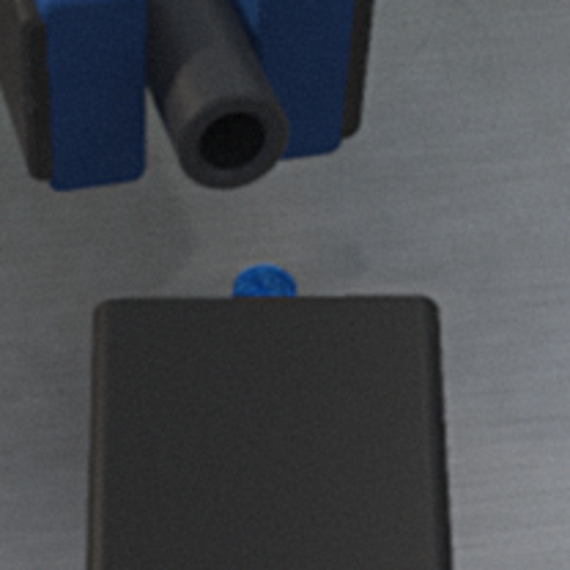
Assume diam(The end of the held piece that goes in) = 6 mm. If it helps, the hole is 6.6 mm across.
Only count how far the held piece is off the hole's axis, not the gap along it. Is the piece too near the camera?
No
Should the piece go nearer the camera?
Yes
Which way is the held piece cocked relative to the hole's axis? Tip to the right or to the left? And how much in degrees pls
15° right
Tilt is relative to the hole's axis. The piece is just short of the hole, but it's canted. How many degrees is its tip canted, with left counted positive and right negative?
-15°
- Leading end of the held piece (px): [264, 287]
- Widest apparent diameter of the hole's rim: 69 px
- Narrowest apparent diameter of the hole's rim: 54 px
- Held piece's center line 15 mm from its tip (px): [266, 407]
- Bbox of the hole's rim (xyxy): [201, 116, 267, 173]
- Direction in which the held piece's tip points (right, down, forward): [0.00, -0.79, 0.61]
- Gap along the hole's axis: 17.8 mm
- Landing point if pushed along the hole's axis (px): [212, 167]
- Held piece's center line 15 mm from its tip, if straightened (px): [314, 400]
